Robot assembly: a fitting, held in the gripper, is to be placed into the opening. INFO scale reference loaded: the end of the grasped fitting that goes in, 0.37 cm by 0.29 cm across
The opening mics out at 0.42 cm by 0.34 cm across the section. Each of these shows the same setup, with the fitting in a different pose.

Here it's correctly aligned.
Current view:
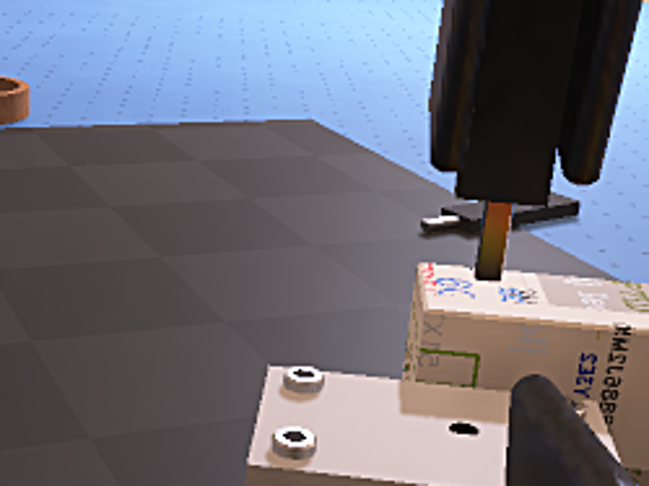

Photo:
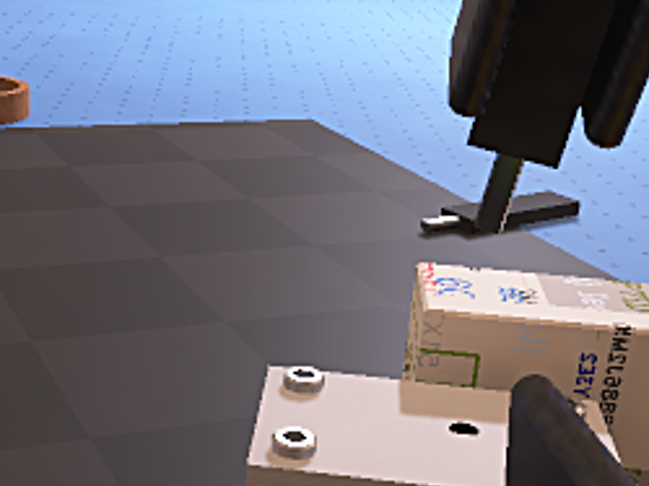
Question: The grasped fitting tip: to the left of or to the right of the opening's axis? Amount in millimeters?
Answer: left, 1.0 mm
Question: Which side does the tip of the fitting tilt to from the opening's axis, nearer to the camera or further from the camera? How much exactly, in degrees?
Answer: further, 8°
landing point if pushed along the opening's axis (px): [457, 428]
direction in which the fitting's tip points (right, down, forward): [-0.17, 0.84, 0.52]

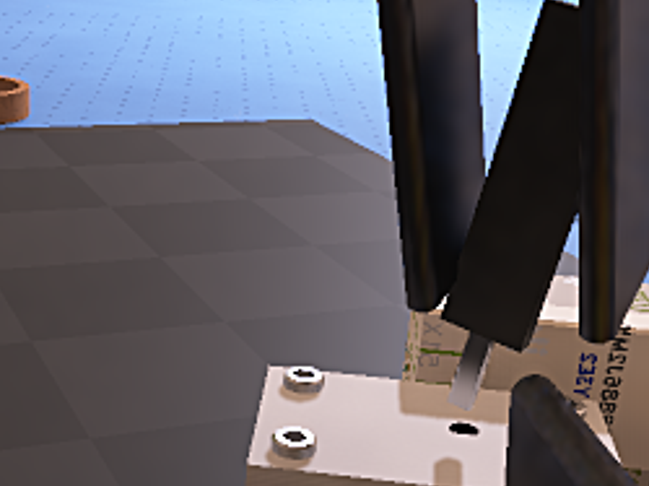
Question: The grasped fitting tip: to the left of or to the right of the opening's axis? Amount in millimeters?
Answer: left, 1.1 mm
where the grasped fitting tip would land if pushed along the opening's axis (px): [454, 434]
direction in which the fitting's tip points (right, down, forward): [-0.23, 0.90, 0.37]

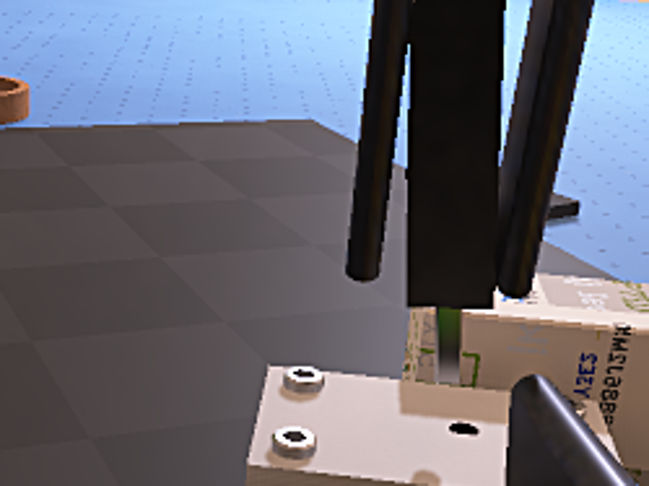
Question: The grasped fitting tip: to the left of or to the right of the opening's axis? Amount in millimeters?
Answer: left, 3.2 mm
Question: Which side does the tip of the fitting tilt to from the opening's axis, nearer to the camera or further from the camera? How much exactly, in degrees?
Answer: nearer, 3°
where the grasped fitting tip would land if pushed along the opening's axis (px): [440, 429]
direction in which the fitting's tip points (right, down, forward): [0.03, 0.95, 0.31]

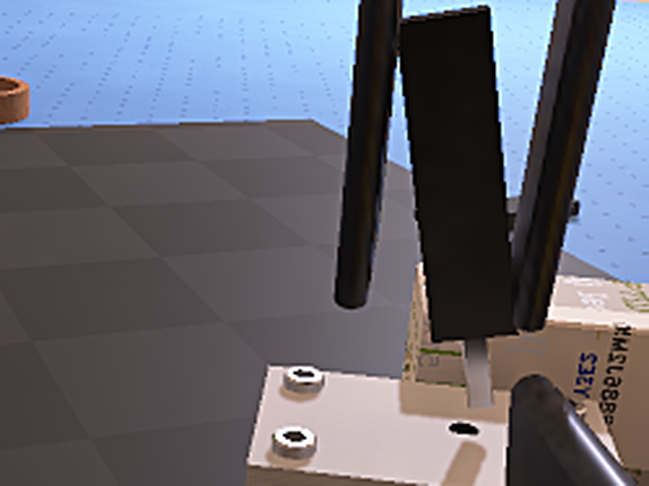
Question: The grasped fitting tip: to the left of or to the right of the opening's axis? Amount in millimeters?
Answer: right, 1.7 mm
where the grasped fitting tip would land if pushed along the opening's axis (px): [477, 427]
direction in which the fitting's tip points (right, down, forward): [0.17, 0.92, 0.36]

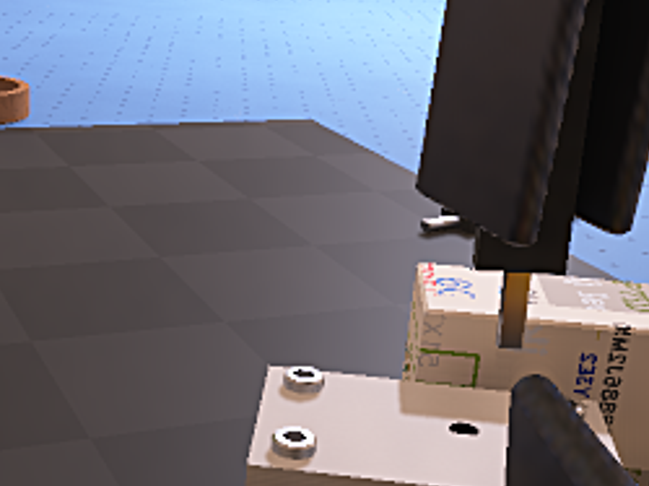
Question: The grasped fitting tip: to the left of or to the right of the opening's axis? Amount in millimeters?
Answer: right, 4.1 mm
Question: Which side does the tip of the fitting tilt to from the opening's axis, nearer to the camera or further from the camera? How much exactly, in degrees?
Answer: nearer, 1°
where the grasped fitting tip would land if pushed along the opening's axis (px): [494, 434]
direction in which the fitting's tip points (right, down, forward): [-0.03, 0.94, 0.35]
